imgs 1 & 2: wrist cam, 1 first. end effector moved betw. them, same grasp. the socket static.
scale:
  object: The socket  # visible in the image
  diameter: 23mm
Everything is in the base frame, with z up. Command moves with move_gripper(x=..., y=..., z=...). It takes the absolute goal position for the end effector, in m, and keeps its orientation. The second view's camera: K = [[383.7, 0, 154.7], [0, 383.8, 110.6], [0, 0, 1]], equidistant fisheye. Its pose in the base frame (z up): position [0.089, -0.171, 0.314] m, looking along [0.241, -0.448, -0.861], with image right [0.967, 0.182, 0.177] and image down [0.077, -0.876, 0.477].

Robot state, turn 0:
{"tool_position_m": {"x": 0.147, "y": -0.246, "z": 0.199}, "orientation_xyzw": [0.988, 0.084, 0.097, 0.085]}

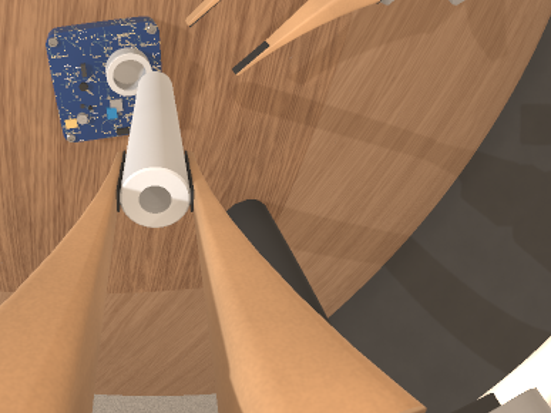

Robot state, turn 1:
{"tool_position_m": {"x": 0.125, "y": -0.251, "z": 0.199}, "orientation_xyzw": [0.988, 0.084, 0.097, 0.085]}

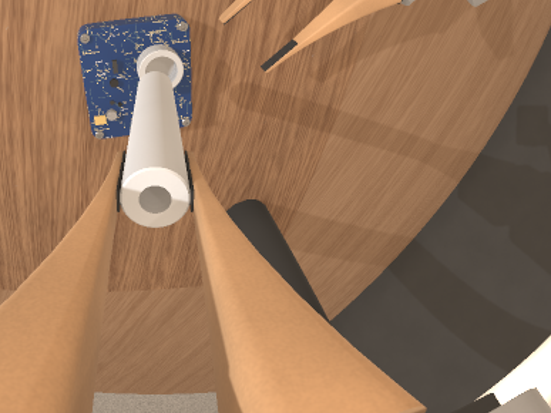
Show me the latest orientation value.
[0.988, 0.084, 0.097, 0.085]
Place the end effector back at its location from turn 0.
move_gripper(x=0.147, y=-0.246, z=0.199)
